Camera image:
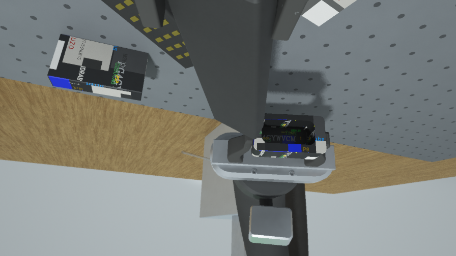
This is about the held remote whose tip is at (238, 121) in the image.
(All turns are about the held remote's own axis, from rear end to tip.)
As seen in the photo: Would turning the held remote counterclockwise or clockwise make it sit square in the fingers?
Counterclockwise
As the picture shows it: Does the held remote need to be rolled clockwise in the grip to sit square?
No
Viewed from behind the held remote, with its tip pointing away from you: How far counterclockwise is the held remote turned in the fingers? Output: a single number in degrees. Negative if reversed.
-27
